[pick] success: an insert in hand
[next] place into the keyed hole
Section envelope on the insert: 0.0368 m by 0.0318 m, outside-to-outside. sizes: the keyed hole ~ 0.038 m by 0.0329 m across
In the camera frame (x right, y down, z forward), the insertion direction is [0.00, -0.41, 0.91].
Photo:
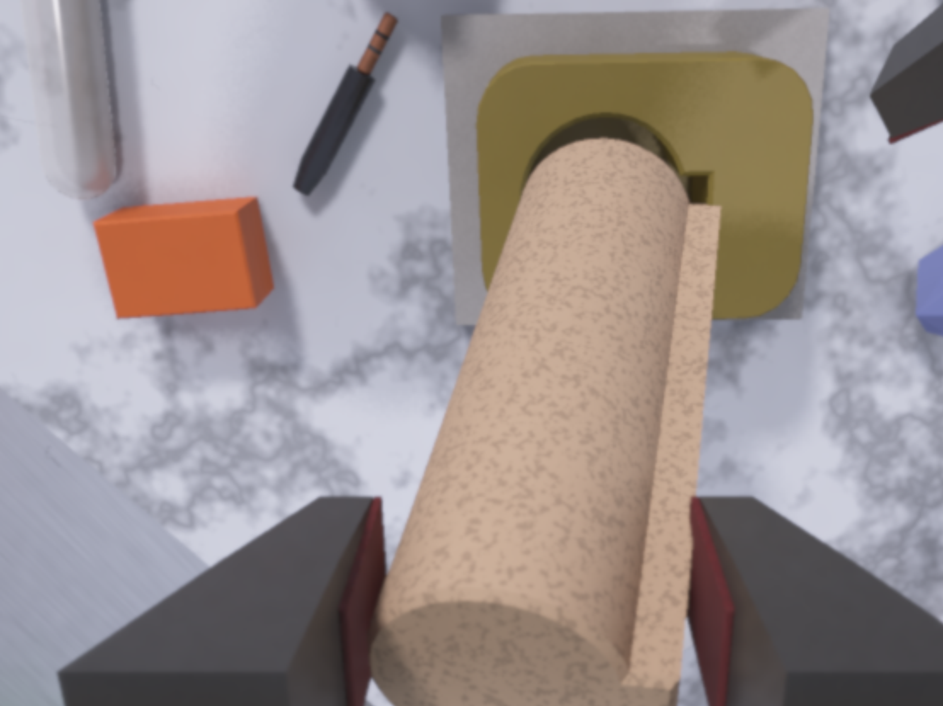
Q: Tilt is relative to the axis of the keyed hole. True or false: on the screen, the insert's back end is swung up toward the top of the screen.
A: False

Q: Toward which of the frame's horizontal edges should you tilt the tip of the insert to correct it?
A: Toward the bottom edge

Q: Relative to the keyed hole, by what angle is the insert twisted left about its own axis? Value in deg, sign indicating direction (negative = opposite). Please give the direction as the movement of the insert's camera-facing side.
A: -1

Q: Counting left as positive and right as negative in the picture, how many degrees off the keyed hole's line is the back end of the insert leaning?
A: 9°

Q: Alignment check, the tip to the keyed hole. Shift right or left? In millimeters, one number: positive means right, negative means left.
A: 1.1

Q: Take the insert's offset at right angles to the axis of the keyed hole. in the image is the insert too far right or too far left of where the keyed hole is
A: too far left

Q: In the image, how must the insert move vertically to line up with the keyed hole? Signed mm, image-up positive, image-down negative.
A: -1.0 mm

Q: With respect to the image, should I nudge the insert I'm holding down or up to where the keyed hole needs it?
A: down

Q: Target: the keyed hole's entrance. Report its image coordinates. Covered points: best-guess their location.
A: (603, 201)

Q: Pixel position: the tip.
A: (605, 217)

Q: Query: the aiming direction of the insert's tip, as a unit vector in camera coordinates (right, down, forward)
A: [0.17, -0.68, 0.71]

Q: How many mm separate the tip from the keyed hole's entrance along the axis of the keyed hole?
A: Can't tell exactly from nearly end-on: about 12 to 36 mm. A side view would settle it.

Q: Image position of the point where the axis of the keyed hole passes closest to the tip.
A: (611, 222)

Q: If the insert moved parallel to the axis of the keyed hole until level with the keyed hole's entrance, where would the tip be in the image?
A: (598, 196)
